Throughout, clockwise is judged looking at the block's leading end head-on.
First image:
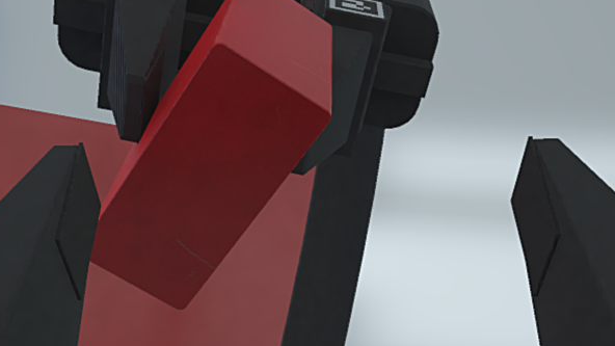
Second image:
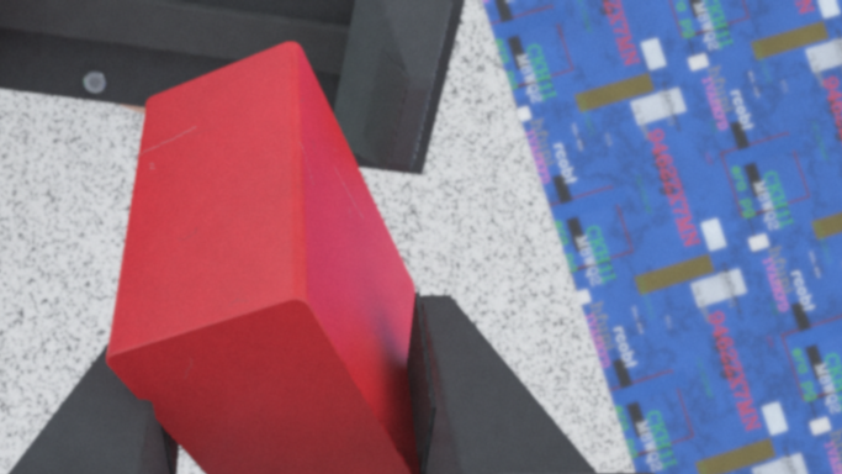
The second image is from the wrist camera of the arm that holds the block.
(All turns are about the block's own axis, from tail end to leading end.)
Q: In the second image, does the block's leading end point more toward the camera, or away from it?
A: away
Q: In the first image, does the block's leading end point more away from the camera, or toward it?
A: toward
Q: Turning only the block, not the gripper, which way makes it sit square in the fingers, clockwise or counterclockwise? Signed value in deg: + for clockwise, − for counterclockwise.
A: -23
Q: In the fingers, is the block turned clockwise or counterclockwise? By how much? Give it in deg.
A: clockwise, 23°
